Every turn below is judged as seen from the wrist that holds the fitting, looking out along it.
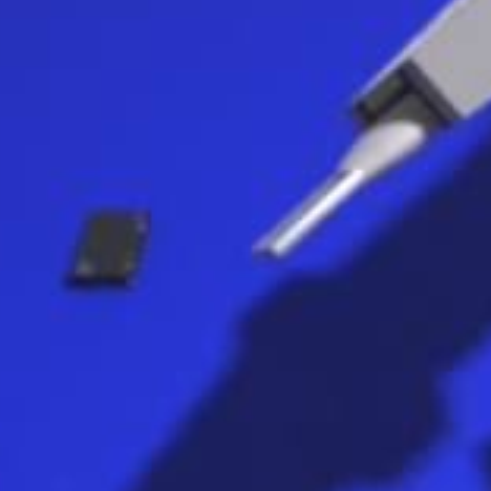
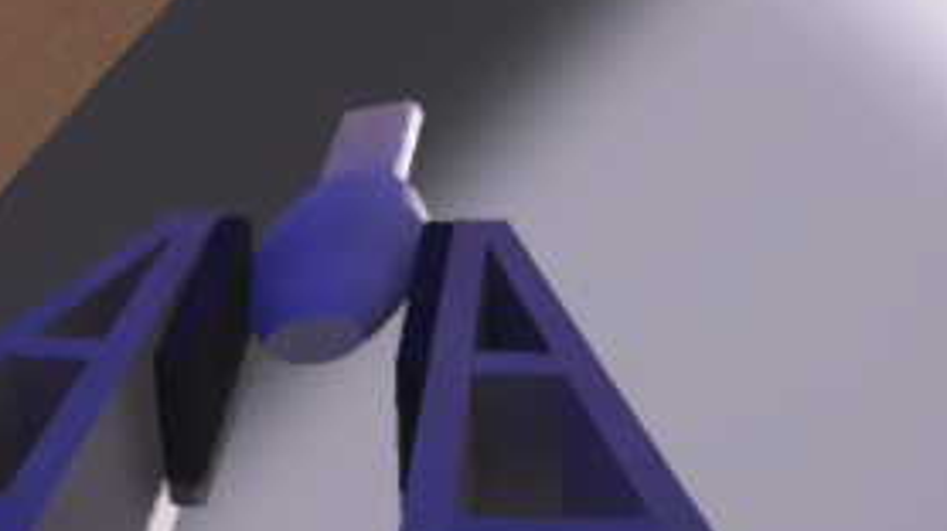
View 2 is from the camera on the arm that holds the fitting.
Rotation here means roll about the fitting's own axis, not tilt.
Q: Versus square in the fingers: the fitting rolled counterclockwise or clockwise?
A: Counterclockwise
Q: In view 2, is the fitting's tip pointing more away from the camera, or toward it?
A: Away
